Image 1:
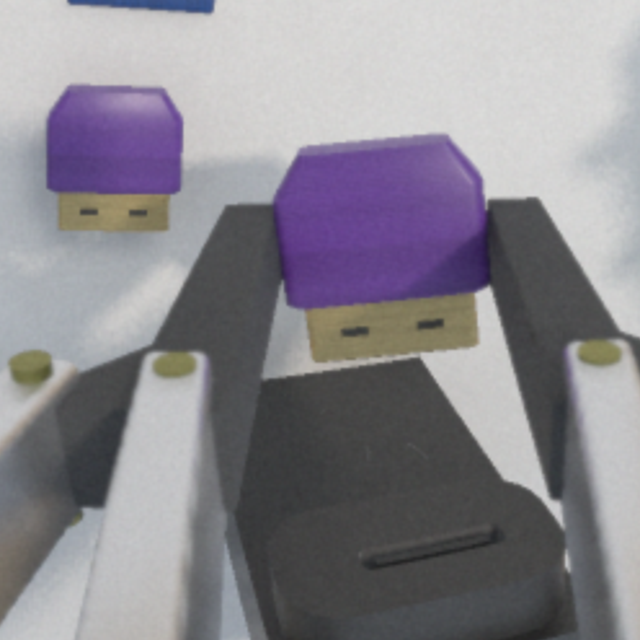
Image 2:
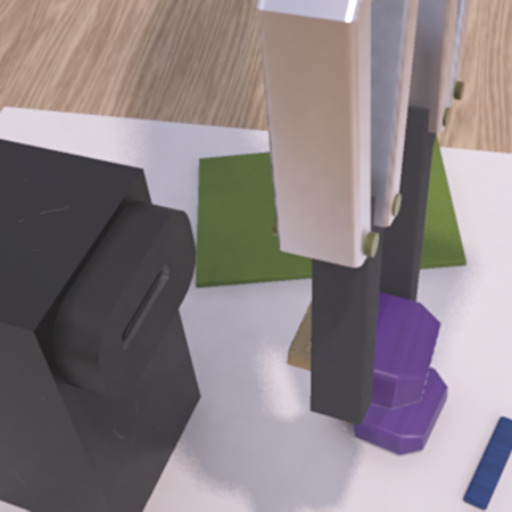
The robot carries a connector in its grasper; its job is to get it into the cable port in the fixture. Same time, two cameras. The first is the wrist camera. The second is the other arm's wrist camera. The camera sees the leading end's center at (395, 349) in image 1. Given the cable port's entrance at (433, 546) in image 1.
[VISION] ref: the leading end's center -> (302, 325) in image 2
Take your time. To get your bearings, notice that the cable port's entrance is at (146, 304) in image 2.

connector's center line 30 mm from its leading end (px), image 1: (374, 157)
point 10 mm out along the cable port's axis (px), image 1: (432, 501)
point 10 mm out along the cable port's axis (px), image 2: (181, 314)
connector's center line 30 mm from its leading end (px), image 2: (423, 358)
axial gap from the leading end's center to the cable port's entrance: 40.4 mm
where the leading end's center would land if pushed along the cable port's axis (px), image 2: (155, 287)
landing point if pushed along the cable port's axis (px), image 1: (403, 554)

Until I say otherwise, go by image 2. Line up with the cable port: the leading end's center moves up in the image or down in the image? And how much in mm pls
down, 4.8 mm

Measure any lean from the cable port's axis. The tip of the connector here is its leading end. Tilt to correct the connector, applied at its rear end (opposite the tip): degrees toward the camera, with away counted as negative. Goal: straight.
6.7°

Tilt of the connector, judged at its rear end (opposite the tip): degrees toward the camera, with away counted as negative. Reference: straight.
-6.7°

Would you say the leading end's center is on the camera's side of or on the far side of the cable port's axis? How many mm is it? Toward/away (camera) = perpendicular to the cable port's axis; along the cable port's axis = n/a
far side, 2.8 mm

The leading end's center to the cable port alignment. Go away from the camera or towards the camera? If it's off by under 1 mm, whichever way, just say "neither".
towards

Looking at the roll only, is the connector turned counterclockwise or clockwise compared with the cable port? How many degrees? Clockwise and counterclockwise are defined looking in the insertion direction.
clockwise, 14.7°

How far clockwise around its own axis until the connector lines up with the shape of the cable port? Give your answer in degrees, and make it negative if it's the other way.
-14.7

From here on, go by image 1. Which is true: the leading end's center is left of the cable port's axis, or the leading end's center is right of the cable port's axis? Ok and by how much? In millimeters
left, 5.2 mm
